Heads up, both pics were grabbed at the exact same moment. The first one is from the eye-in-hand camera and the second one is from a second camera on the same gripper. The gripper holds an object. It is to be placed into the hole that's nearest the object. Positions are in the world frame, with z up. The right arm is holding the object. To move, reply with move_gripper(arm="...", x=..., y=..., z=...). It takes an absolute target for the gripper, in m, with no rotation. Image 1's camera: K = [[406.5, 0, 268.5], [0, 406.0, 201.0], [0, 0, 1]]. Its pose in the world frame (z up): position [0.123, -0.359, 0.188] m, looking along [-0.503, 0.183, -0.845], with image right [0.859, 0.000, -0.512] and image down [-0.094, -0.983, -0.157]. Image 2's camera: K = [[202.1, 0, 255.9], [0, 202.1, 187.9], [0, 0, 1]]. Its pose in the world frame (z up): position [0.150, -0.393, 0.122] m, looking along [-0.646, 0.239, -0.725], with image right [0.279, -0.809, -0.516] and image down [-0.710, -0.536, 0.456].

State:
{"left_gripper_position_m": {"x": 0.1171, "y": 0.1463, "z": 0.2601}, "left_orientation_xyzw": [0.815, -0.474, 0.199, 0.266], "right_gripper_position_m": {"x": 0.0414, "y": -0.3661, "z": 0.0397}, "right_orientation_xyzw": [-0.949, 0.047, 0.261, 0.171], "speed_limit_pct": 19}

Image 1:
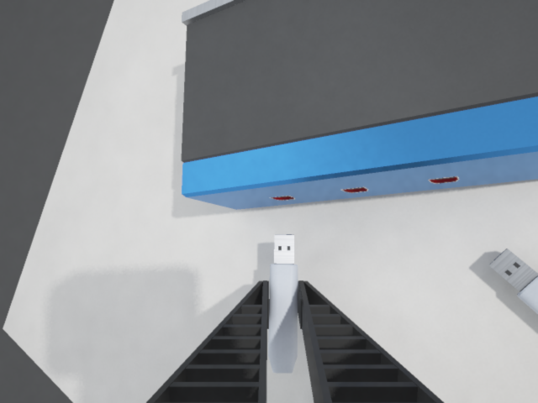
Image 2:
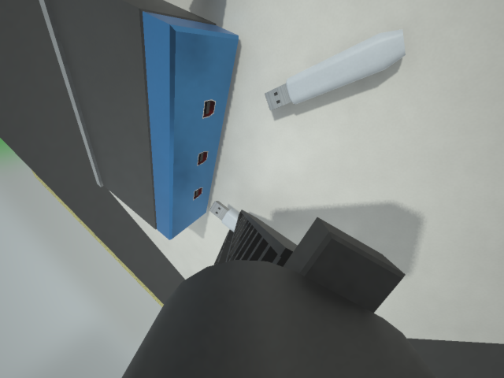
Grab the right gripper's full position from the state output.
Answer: {"x": 0.0414, "y": -0.3661, "z": 0.0397}
